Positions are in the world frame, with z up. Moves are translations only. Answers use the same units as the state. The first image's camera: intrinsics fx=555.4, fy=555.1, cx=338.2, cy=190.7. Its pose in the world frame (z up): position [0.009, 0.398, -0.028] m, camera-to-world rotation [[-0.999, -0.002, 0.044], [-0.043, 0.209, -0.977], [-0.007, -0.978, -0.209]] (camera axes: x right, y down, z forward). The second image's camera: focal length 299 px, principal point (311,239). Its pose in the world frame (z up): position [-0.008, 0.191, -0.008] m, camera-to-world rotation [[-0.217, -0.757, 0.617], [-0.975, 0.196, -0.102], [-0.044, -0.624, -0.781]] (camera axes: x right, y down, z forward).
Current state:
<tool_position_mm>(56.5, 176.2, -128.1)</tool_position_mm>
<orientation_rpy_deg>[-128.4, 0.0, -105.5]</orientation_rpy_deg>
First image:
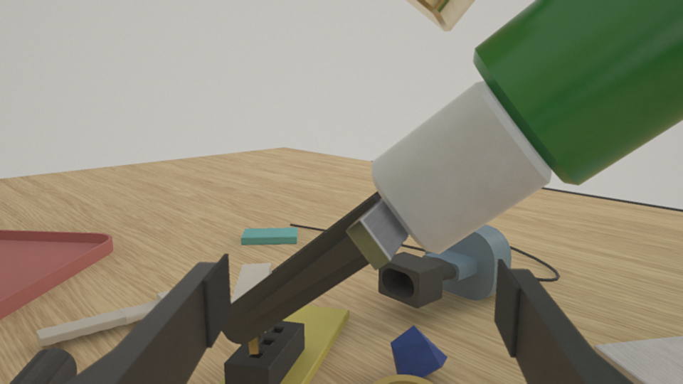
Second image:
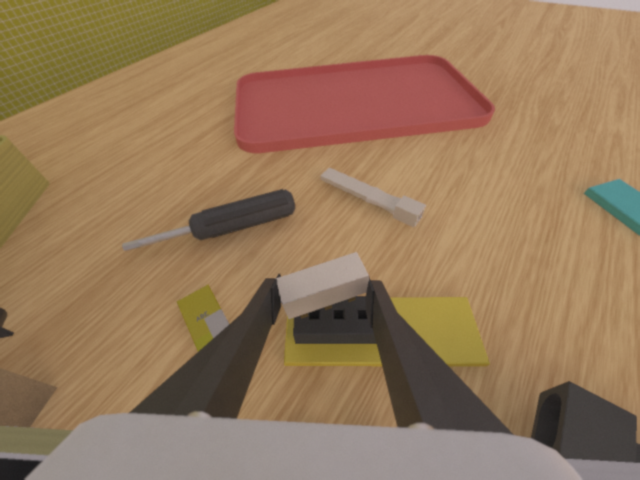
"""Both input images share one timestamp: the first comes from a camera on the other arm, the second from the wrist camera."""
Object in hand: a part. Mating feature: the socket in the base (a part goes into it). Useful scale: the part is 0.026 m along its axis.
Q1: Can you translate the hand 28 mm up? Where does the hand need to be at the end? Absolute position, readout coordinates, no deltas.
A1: (56.5, 176.2, -100.1)
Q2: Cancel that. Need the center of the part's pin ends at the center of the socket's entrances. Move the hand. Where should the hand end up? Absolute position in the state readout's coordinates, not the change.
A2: (53.4, 171.4, -133.0)
